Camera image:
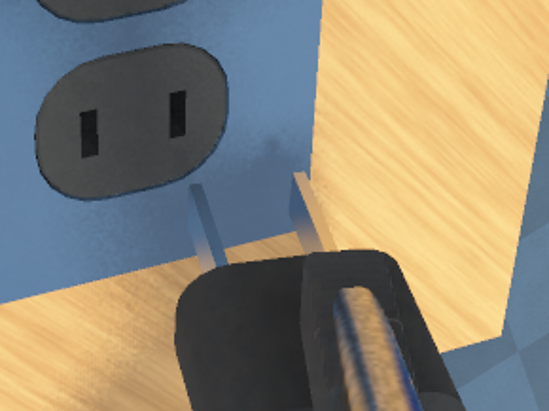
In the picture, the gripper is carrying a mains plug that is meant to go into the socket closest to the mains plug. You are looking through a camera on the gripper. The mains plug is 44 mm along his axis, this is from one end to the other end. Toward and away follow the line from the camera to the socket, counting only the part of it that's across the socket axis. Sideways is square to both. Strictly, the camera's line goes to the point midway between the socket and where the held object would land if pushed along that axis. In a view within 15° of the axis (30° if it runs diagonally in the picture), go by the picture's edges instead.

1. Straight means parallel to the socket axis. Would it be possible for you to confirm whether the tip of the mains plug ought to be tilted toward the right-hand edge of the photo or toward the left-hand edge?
It ought to be tilted toward the left-hand edge.

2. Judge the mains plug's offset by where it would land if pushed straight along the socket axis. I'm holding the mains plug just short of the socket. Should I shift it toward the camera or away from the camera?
I should shift it away from the camera.

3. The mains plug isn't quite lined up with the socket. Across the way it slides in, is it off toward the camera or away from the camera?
toward

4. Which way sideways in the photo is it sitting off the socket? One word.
right
